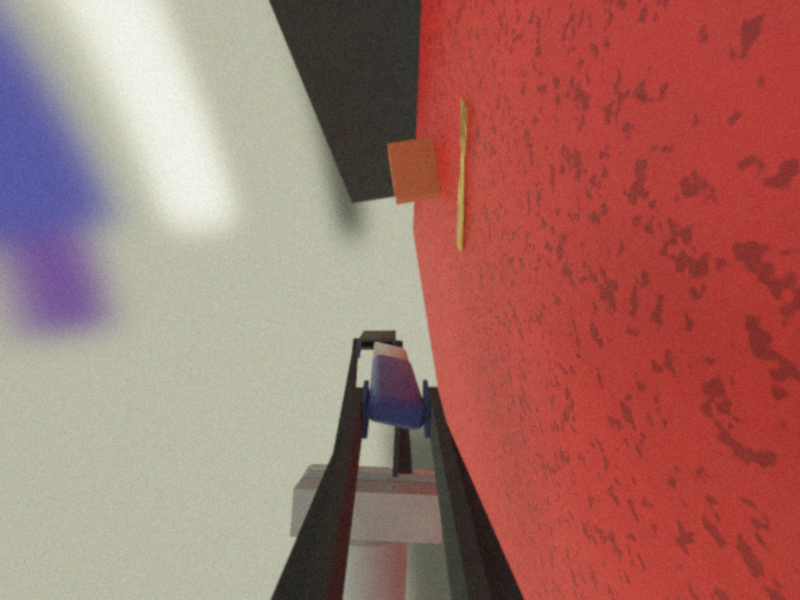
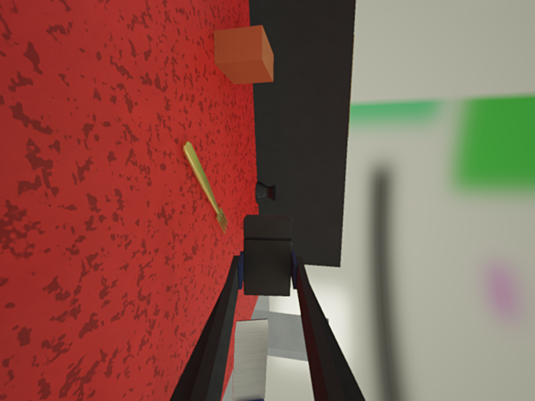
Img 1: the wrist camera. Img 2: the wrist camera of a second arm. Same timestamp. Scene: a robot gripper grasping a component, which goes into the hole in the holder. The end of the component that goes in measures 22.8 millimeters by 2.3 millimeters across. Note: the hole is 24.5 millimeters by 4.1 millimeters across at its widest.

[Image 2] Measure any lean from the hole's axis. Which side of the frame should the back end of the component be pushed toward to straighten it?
Right
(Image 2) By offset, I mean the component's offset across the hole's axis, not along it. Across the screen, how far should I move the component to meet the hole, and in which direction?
10.0 mm to the right
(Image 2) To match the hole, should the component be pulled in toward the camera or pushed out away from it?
Pulled in
